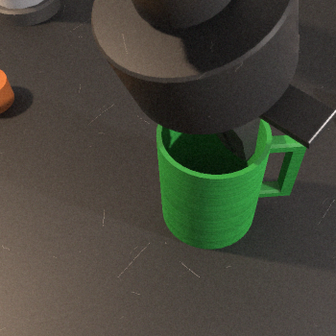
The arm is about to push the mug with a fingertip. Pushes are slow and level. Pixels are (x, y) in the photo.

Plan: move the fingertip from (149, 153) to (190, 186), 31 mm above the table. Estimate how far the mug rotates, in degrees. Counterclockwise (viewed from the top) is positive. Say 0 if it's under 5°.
25

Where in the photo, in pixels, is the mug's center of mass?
(217, 179)

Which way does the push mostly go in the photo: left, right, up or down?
right
